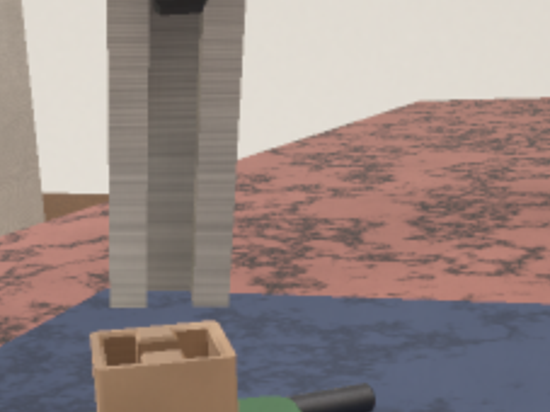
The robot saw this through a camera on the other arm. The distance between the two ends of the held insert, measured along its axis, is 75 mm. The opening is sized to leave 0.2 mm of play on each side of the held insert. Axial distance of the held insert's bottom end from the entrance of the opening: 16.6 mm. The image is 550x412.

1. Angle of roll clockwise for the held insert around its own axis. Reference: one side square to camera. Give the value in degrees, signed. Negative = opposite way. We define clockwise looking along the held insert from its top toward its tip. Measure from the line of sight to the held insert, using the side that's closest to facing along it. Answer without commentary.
-3
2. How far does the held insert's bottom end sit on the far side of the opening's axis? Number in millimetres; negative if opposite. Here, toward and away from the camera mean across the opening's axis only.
-5
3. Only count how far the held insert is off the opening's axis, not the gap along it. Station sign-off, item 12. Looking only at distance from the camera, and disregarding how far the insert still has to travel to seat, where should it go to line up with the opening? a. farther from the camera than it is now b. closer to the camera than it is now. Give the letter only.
a
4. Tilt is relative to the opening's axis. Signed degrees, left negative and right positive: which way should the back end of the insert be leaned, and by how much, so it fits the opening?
-5°
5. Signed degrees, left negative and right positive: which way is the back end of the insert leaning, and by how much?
+5°
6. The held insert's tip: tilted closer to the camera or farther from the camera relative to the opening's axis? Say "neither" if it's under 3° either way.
farther
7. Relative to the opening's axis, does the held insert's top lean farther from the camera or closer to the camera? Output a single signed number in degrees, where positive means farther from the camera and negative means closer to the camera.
-14
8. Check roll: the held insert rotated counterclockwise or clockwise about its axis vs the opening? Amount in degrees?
clockwise, 3°
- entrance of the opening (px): [159, 343]
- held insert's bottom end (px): [166, 280]
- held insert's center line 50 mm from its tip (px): [171, 61]
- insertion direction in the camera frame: [0.06, 0.94, 0.32]
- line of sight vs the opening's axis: 74°
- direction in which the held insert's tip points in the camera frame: [-0.03, 0.84, 0.54]
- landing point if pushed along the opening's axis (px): [171, 349]
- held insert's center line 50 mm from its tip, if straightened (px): [150, 52]
